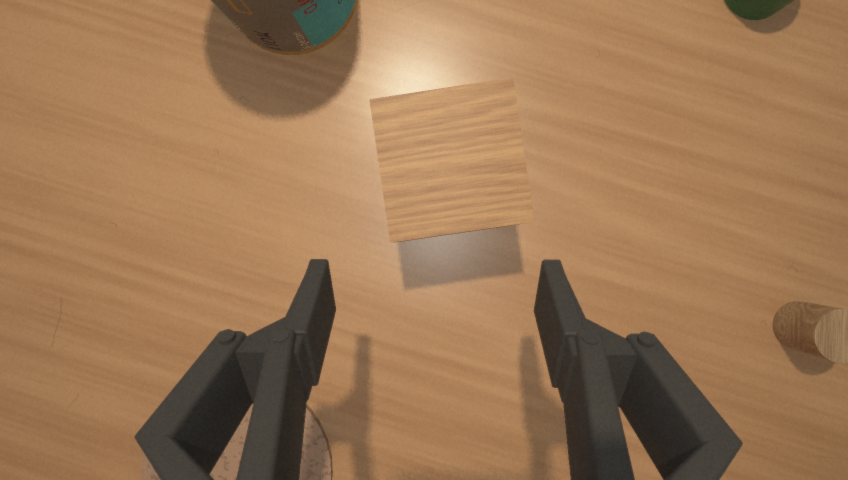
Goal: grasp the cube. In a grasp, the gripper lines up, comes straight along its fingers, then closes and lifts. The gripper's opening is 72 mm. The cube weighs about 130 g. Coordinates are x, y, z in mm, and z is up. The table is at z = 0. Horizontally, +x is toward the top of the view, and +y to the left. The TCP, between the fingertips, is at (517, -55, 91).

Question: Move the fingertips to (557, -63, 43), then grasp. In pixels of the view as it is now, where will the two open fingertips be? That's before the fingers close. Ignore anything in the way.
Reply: (373, 186) and (532, 186)

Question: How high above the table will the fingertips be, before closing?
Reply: 43 mm

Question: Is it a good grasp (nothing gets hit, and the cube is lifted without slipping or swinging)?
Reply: Yes.

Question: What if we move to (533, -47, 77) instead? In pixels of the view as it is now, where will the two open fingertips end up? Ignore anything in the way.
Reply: (321, 239) and (509, 239)

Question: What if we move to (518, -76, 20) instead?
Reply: (404, 270) and (548, 270)
